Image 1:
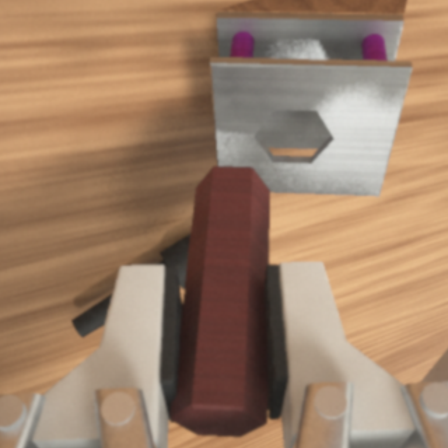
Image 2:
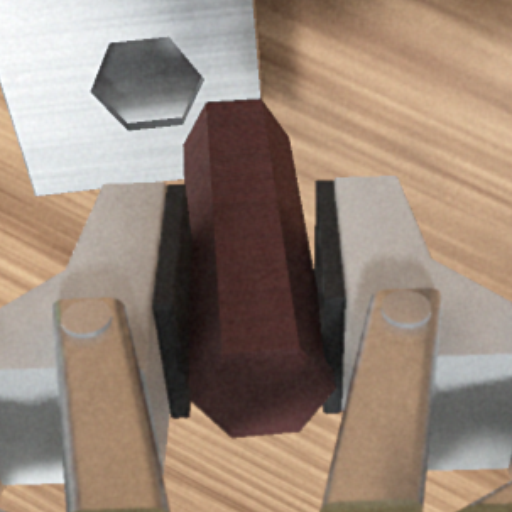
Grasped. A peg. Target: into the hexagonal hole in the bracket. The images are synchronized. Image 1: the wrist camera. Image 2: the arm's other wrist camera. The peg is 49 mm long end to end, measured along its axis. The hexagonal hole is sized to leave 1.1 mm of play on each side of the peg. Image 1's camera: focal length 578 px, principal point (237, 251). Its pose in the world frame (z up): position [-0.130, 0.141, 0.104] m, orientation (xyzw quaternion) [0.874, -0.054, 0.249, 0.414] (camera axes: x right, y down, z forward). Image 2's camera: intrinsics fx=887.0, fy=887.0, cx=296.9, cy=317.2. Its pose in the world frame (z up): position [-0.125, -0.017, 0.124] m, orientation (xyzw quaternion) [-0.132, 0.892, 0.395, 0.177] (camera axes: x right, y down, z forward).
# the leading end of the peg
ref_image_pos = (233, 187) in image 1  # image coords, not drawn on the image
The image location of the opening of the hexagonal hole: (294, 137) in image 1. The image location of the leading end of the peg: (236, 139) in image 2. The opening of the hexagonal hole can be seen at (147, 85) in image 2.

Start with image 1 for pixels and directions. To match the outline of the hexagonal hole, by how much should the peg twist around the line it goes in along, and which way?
Anticlockwise, 2°.
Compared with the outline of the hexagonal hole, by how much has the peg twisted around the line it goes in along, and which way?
Clockwise, 2°.
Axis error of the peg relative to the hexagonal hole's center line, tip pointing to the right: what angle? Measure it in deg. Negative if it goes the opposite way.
-2
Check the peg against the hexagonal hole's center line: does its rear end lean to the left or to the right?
Right
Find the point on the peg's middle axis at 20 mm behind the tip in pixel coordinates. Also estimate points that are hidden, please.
(227, 269)
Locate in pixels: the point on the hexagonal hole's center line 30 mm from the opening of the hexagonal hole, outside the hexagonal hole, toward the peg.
(292, 247)
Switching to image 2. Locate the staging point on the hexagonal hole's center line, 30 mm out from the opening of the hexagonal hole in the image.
(151, 205)
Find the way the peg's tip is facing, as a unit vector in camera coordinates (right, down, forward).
[-0.11, -0.69, 0.72]
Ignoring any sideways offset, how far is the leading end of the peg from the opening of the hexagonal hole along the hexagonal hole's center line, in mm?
16 mm
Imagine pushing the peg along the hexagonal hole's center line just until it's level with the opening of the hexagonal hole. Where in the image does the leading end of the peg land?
(227, 81)
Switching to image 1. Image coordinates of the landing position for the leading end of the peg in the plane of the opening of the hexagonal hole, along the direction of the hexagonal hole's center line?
(238, 133)
